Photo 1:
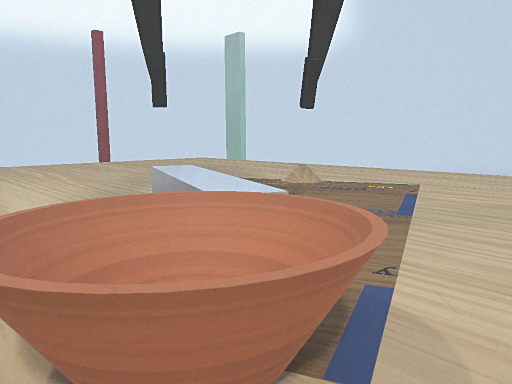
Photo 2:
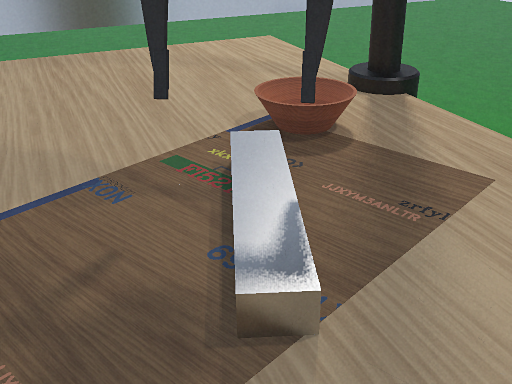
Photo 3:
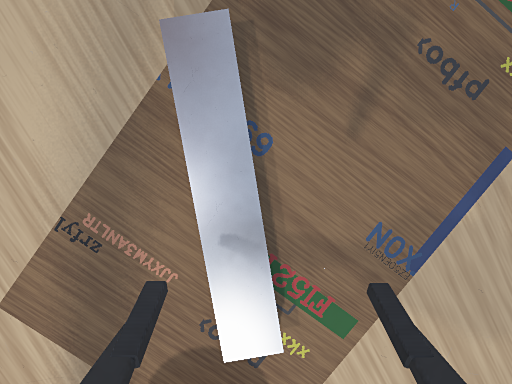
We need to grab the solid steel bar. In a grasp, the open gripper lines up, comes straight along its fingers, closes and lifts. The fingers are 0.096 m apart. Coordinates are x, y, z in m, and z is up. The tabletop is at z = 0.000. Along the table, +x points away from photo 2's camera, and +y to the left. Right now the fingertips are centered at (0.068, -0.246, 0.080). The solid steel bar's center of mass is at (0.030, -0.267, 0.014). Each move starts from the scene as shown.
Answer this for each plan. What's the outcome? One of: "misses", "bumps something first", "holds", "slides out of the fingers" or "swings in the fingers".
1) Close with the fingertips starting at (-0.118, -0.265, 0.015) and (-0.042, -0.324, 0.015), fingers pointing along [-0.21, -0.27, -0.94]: slides out of the fingers
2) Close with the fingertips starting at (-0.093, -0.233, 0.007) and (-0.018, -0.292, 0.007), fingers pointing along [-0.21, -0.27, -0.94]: bumps something first
